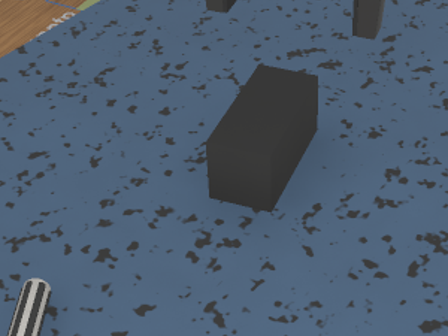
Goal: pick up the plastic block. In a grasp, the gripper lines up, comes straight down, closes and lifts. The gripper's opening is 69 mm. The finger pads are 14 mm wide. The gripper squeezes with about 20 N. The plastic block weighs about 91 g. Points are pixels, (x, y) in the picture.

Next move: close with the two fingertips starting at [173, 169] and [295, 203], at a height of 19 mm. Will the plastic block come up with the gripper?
No.
